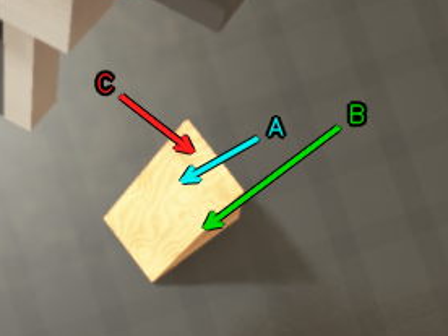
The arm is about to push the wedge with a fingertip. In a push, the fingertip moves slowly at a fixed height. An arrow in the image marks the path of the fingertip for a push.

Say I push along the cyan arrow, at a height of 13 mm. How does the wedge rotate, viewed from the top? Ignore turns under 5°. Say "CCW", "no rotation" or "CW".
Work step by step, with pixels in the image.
The push goes from [256, 139] to [183, 180].
In the image, it goes mostly left.
The center of mass is at [183, 200].
The push's line passes above the center of mass.
Pushing left, above the center of mass, turns it counterclockwise.
Answer: CCW
